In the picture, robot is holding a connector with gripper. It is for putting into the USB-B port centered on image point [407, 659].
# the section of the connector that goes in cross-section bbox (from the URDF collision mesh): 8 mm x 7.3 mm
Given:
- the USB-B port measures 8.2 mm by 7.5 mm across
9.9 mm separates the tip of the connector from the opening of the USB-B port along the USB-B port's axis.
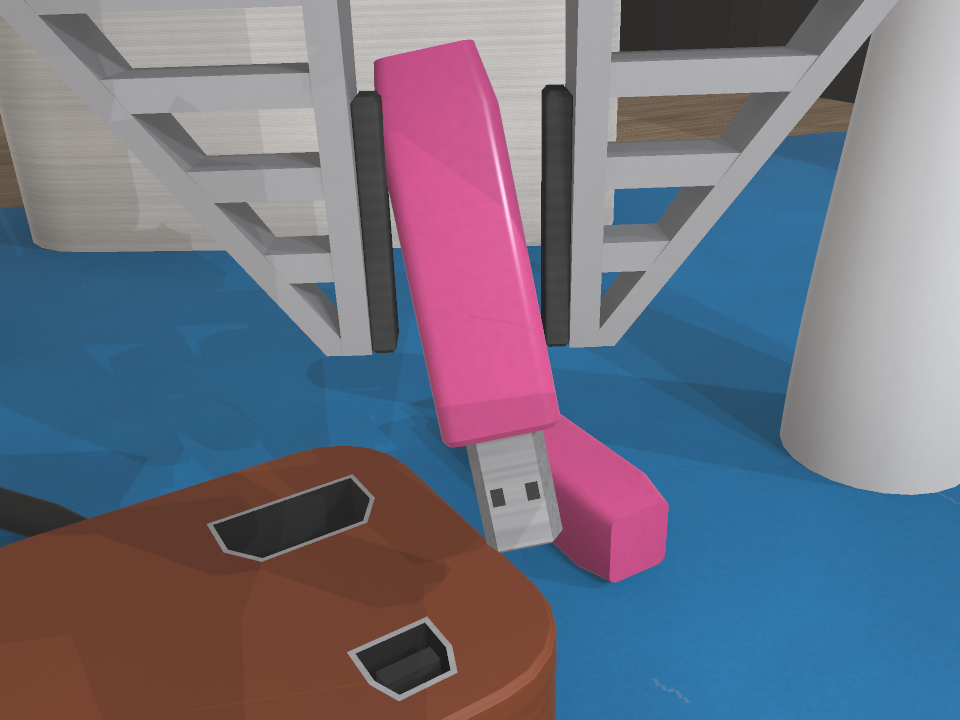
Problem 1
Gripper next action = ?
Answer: Tilt the connector's top 9° right and 18° towards the camera, pivoting on its tip. Twist it 31° counterclockwise, as seen from its top. Shift the connector 12.7 mm left and 6.3 mm towards the camera. Then guide it straight in.
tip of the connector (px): [524, 536]
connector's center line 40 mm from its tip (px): [445, 153]
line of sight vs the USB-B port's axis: 46°
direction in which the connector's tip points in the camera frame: [0.20, 0.97, 0.12]
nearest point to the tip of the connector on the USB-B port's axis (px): [400, 582]
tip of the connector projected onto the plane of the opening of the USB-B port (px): [525, 611]
